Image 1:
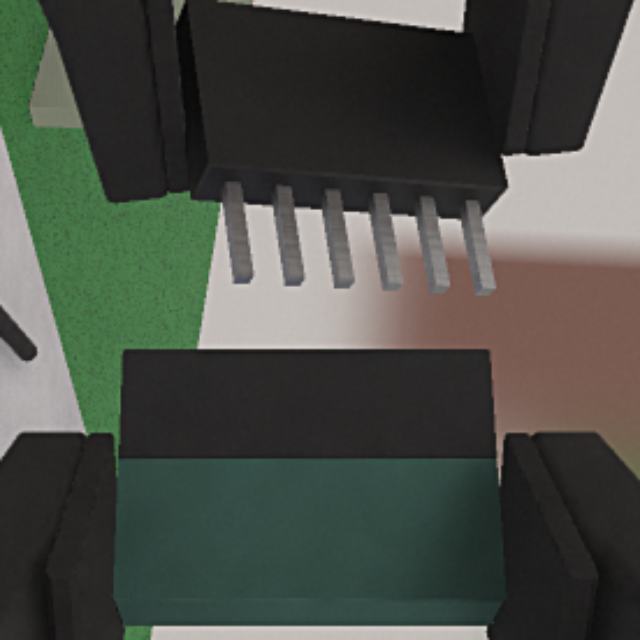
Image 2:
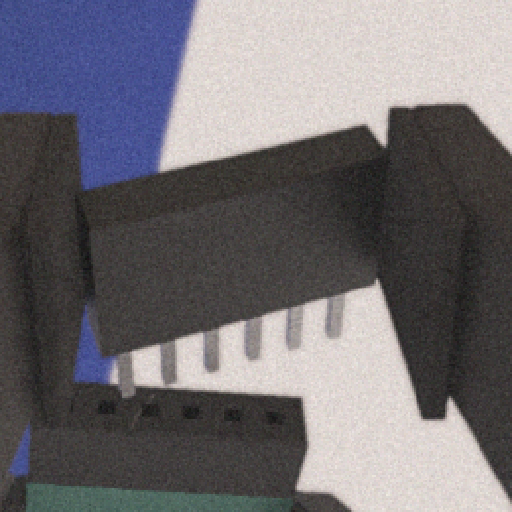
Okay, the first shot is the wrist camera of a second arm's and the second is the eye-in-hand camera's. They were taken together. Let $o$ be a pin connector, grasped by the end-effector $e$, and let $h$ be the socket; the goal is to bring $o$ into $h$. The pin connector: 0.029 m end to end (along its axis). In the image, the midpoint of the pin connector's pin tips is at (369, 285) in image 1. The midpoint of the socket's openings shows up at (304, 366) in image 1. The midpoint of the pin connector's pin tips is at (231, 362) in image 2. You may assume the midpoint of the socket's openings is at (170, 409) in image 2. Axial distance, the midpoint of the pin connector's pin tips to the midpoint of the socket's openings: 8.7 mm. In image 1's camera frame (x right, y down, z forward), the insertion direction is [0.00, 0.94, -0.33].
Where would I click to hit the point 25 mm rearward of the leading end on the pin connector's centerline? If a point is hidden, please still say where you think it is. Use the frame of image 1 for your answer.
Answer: (331, 64)

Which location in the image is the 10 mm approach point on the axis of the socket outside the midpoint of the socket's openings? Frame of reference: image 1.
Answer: (303, 273)

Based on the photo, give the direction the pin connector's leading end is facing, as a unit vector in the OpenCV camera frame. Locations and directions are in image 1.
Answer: [0.13, 0.95, -0.28]

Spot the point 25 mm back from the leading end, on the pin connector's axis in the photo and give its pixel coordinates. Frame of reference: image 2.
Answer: (234, 201)

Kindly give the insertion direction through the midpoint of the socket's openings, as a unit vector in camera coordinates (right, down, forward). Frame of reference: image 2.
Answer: [-0.11, 0.76, 0.64]

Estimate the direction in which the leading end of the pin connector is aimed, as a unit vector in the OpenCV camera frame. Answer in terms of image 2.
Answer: [0.02, 0.74, 0.68]

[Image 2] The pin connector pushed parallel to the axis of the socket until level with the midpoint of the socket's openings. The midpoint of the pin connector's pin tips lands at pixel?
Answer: (221, 411)

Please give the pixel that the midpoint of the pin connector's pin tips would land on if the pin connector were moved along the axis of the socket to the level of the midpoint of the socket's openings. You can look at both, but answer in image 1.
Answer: (371, 368)

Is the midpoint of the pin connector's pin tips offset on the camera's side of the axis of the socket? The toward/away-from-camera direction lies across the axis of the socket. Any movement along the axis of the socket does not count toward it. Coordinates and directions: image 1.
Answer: no

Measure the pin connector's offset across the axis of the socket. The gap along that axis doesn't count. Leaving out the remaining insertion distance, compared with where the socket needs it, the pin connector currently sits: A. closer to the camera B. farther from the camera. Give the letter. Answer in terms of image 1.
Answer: B

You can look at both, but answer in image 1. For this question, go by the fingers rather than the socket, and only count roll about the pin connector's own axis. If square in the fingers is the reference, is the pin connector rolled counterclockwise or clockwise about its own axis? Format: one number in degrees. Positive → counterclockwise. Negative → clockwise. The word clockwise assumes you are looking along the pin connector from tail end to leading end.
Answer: 19

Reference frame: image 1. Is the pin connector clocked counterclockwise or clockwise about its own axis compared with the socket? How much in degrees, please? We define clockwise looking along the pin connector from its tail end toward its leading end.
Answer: counterclockwise, 19°

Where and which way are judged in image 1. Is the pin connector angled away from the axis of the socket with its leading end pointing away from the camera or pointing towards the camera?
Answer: away

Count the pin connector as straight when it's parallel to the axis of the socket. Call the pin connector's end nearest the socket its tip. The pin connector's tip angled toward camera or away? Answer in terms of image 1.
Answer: away

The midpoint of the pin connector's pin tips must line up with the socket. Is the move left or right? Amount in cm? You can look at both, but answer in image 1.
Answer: left, 0.62 cm

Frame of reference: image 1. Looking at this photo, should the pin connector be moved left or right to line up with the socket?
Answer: It should be moved left.

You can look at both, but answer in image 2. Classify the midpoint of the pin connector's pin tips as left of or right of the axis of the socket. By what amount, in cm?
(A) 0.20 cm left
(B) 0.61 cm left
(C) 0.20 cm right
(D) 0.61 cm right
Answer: D

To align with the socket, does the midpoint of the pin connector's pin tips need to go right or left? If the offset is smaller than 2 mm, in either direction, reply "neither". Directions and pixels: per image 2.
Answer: left
